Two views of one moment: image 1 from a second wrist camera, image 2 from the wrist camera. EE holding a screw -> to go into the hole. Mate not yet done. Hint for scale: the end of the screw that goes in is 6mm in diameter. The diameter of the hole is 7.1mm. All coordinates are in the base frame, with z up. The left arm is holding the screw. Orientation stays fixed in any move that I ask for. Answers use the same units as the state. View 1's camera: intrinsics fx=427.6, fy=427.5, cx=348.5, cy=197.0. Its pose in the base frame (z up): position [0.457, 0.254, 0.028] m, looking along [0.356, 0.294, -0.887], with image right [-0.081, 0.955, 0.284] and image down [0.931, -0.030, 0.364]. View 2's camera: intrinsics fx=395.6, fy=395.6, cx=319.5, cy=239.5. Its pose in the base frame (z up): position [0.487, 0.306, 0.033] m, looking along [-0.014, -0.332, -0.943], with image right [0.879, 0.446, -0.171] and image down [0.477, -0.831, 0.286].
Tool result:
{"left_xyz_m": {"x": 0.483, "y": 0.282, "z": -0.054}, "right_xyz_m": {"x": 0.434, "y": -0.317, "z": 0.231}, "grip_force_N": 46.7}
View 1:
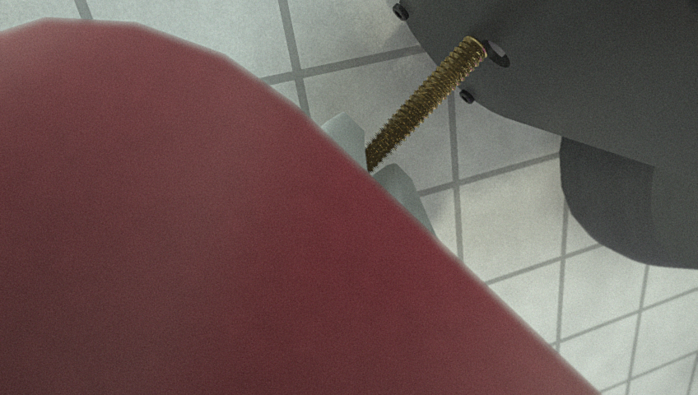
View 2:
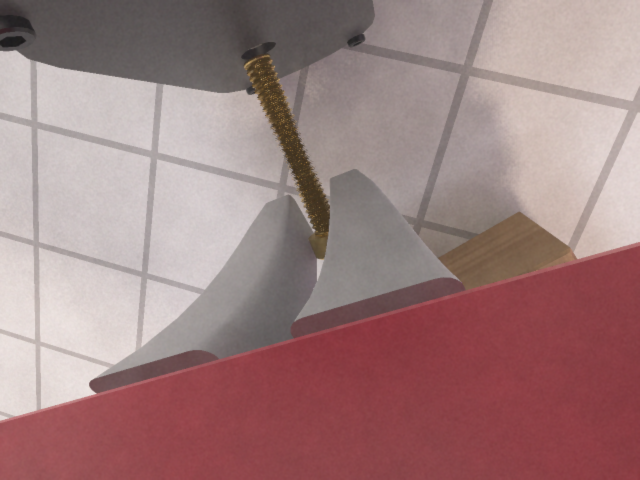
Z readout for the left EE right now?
-0.054 m
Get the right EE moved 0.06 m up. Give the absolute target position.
{"x": 0.434, "y": -0.317, "z": 0.291}
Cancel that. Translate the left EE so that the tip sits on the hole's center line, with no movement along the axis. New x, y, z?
{"x": 0.484, "y": 0.284, "z": -0.050}
